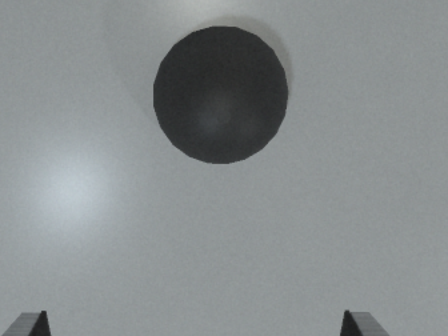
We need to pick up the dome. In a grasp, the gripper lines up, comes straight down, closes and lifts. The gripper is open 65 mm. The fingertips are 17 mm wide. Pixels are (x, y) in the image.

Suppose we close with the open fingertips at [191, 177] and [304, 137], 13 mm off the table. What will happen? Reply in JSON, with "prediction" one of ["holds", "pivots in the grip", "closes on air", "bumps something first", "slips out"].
{"prediction": "slips out"}
